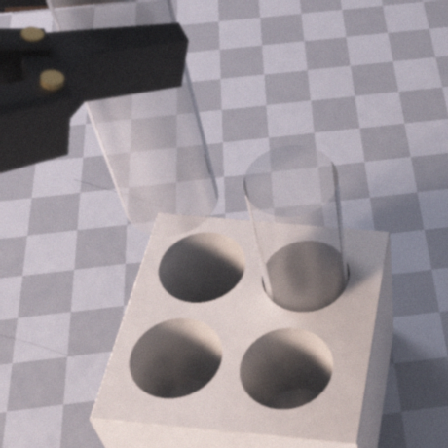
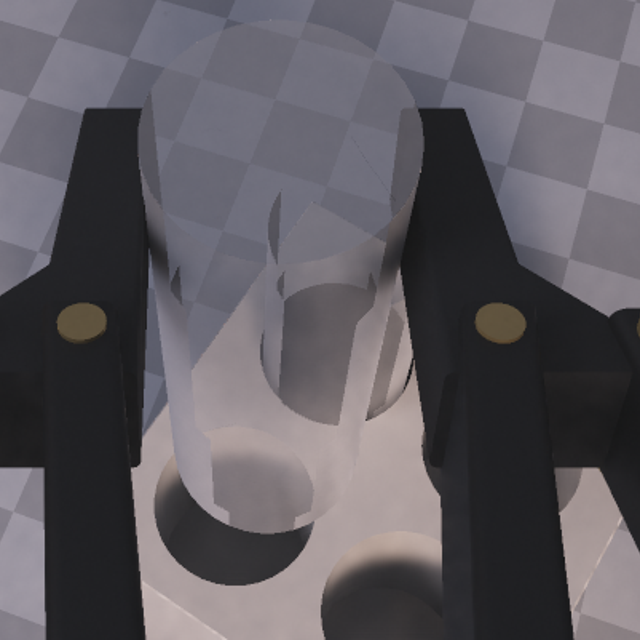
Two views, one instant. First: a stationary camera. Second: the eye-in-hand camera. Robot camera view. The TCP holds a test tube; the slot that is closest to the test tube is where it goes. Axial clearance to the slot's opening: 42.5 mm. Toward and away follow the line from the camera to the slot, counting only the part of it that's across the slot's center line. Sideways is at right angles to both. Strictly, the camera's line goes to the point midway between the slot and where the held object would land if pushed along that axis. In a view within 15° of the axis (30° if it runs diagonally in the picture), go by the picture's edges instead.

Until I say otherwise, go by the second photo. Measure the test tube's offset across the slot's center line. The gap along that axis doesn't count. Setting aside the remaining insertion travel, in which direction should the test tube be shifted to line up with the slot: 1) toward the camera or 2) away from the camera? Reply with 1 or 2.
2
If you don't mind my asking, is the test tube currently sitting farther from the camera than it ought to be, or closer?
closer
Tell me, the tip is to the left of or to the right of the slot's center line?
right
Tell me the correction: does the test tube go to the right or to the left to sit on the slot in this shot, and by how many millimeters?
To the left, 4.9 millimeters
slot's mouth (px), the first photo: [202, 266]
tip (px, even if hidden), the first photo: [172, 201]
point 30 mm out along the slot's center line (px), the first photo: [185, 211]
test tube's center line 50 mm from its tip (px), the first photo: [135, 80]
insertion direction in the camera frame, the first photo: [0.01, 0.61, 0.79]
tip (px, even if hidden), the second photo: [265, 444]
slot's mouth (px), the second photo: [234, 503]
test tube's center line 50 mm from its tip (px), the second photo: [272, 307]
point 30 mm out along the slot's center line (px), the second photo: [234, 448]
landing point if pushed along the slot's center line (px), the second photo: [261, 524]
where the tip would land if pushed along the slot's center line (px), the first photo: [196, 281]
